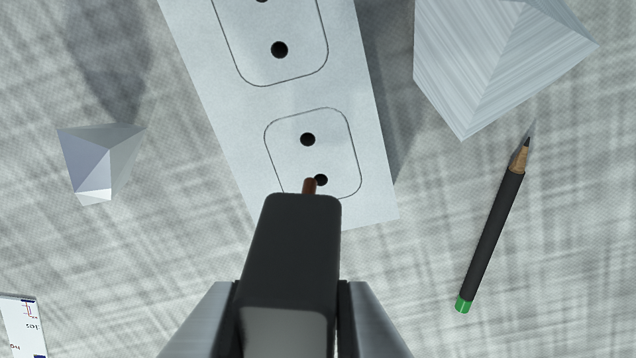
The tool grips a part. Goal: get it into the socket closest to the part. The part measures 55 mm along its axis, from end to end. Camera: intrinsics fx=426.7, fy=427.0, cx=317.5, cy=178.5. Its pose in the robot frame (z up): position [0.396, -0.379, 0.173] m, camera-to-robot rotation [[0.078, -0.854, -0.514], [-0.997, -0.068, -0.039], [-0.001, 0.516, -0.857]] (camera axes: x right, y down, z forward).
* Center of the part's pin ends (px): (310, 205)
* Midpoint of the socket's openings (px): (314, 160)
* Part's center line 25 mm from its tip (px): (301, 261)
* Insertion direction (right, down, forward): [0.00, -0.52, 0.86]
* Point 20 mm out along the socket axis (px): (313, 187)
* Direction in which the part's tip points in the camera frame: [0.09, -0.58, 0.81]
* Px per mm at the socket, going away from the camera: 2.2
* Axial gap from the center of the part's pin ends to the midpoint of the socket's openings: 35 mm
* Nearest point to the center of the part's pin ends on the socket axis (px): (313, 210)
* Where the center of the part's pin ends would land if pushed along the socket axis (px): (312, 155)
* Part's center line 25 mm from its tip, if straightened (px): (309, 257)

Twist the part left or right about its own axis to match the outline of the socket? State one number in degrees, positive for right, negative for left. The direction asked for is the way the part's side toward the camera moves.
-15

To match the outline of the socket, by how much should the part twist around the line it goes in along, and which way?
Anticlockwise, 15°.

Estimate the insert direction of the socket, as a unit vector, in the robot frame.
[0.00, 0.00, -1.00]

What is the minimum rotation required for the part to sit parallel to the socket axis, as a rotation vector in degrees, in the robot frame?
[5, 5, 0]

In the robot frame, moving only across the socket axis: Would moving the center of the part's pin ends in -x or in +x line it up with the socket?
-x

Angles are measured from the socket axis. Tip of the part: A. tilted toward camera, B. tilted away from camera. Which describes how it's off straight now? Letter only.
A

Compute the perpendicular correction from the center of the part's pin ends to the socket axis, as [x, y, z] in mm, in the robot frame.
[-2.0, -1.0, 0.0]

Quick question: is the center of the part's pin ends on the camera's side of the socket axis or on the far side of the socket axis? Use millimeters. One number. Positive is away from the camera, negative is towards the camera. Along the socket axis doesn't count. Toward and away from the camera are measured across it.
-2

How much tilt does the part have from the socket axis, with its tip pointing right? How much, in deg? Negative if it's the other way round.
5

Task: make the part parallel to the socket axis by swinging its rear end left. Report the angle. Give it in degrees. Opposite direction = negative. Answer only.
-5
